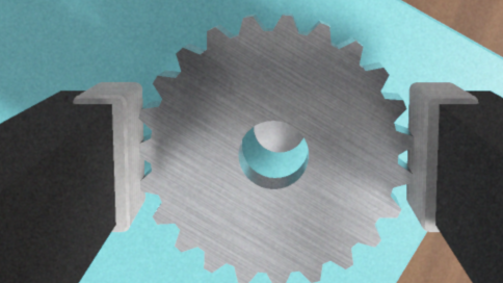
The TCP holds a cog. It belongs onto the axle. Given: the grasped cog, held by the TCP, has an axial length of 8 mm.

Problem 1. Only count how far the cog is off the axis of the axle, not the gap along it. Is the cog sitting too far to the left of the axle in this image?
Yes
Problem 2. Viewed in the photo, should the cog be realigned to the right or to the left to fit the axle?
Right
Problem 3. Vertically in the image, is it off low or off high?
Low
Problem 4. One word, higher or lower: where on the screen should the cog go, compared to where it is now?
higher
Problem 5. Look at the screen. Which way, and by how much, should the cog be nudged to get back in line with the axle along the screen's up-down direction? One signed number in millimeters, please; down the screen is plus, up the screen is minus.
-4 mm
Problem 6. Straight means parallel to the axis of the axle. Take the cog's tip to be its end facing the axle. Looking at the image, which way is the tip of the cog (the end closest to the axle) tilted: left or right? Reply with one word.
right
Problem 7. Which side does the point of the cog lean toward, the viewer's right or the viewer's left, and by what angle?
The viewer's right, 2°
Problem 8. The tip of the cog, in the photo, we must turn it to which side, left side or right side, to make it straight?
left
